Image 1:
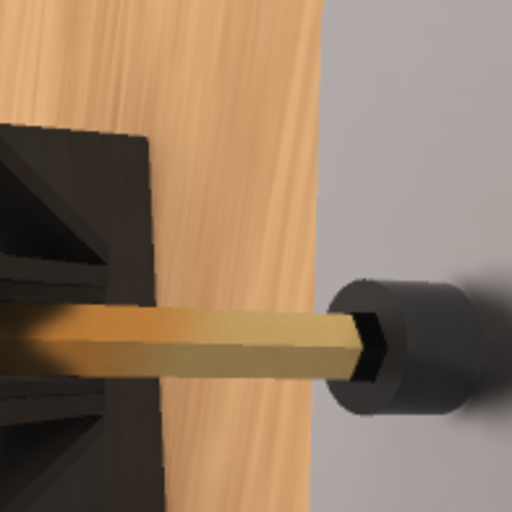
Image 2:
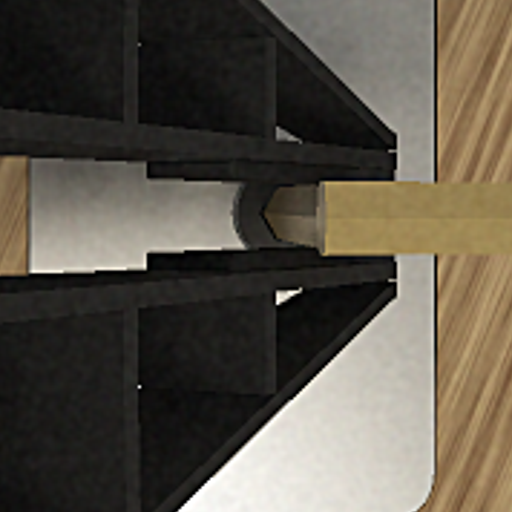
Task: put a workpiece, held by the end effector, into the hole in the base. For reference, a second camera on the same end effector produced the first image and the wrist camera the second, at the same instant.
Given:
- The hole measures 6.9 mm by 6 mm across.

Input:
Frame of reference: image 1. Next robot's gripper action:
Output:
It's lined up and straight, so push it straight in.
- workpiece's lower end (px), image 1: (342, 346)
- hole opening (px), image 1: (362, 347)
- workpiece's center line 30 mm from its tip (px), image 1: (35, 338)
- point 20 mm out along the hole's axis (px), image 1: (168, 344)
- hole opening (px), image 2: (290, 213)
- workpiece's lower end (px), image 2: (291, 213)
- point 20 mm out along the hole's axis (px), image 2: (312, 213)
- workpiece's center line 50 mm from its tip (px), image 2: (362, 218)
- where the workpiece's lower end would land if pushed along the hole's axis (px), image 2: (289, 213)
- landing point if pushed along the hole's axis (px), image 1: (362, 347)

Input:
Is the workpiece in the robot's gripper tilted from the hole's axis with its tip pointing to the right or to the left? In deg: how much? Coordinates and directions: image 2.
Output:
0.0 degrees
